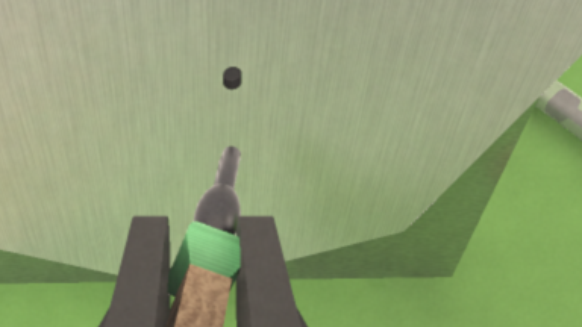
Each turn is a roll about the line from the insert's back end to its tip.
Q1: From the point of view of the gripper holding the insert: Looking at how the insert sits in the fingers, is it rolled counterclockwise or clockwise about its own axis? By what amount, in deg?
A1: Clockwise, 19°

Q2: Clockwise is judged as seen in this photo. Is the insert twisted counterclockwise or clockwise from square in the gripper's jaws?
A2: Clockwise

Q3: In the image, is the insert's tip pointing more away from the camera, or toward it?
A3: Away

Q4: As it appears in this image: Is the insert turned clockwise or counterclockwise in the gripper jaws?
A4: Clockwise
